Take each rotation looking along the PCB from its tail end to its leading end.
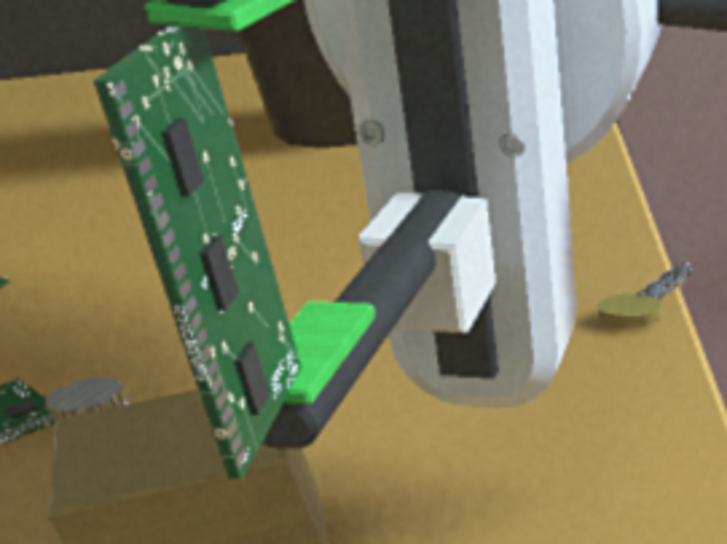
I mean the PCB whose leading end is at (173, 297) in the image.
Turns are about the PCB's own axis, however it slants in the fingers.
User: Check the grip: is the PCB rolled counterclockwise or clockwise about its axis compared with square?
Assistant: Clockwise
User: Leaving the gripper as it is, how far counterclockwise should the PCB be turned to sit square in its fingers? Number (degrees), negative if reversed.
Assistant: 4.5
